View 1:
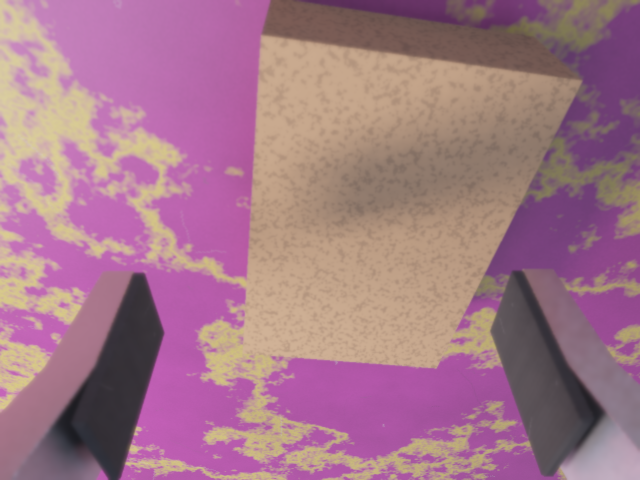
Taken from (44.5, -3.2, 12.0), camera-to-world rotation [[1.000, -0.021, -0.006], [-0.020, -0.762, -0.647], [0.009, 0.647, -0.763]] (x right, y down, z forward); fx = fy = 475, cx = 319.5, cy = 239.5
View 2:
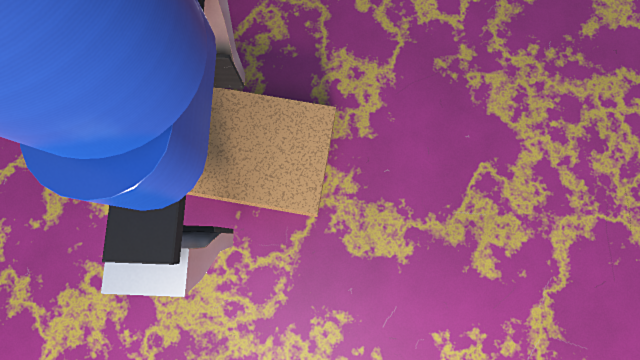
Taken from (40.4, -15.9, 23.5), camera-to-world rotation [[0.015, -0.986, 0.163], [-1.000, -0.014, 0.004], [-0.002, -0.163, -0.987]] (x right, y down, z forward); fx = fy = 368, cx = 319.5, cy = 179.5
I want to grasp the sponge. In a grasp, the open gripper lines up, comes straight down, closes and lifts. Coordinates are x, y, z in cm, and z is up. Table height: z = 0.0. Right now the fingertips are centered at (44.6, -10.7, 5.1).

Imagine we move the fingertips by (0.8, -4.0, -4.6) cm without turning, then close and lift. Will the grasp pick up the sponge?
Yes

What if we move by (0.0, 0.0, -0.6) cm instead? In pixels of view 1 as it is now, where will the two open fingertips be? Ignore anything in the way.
(162, 284) and (491, 282)

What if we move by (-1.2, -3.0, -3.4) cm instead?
(167, 286) and (404, 284)

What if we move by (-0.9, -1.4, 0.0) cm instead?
(133, 345) and (448, 343)

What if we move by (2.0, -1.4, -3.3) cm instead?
(268, 247) and (524, 246)

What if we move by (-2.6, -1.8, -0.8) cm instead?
(76, 332) and (368, 330)

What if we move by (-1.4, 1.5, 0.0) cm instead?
(66, 251) and (446, 249)

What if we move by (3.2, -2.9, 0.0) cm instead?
(312, 379) and (602, 377)
